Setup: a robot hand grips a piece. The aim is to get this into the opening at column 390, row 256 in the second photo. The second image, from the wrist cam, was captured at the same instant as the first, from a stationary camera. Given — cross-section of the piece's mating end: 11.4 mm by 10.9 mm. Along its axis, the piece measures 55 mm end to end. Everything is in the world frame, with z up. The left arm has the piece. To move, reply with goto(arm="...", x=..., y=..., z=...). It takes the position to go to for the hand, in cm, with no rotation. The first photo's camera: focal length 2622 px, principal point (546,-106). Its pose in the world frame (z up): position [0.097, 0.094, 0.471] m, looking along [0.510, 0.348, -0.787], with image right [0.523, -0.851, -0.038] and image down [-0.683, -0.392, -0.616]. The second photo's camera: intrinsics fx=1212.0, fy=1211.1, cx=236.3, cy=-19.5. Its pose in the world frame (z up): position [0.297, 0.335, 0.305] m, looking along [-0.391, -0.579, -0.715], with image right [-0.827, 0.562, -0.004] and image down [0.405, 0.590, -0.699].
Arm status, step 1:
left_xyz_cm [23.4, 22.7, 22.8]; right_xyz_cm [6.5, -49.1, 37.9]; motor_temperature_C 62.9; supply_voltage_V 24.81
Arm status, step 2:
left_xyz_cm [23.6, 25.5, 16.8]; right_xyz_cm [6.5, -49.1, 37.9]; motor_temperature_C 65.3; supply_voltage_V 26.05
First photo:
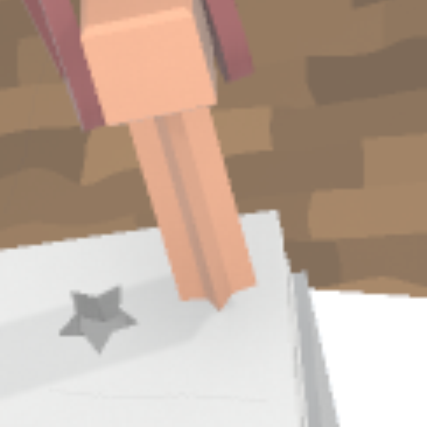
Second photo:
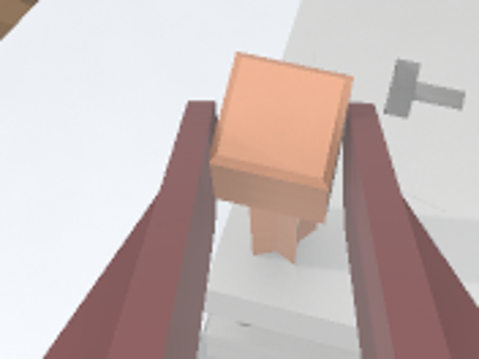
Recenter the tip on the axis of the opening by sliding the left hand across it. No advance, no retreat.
goto(arm="left", x=22.3, y=26.8, z=16.8)
